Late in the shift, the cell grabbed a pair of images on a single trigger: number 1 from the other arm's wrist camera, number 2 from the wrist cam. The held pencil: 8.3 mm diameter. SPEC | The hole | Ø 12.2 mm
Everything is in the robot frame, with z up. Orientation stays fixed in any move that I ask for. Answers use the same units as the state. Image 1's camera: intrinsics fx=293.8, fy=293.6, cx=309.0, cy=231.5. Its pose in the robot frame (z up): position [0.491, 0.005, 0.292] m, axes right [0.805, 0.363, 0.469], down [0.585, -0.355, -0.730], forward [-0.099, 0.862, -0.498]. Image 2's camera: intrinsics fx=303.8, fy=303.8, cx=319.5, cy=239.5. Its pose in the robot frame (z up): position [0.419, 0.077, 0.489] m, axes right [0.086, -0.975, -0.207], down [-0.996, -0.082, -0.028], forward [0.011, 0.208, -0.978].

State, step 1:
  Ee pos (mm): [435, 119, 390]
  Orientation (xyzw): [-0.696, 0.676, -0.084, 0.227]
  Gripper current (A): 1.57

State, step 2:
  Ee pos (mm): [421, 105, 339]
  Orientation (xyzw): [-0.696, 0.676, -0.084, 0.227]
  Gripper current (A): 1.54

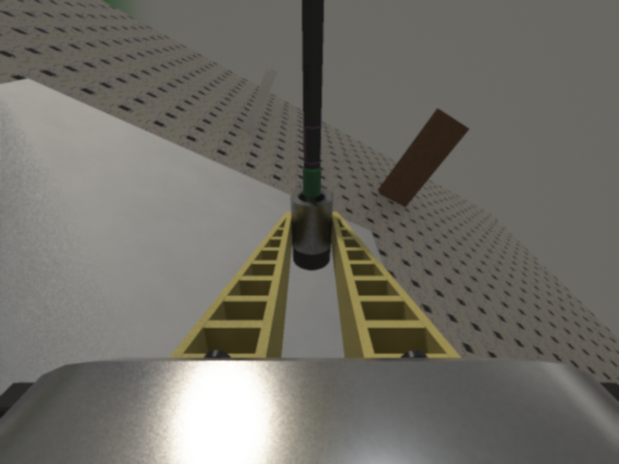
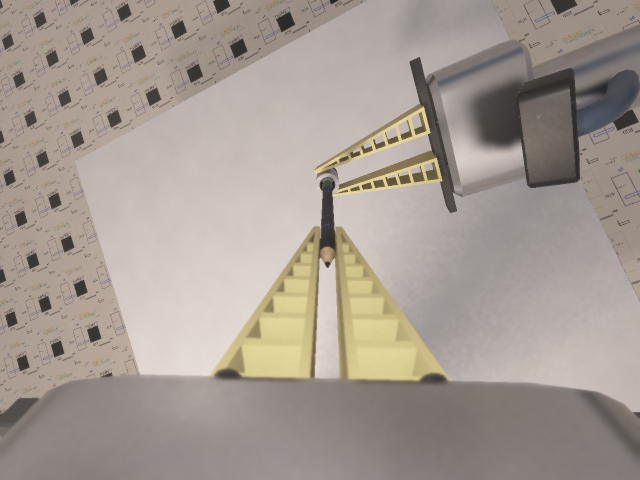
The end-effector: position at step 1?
[435, 119, 390]
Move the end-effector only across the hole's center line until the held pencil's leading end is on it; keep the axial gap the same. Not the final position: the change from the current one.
[0, 0, 0]
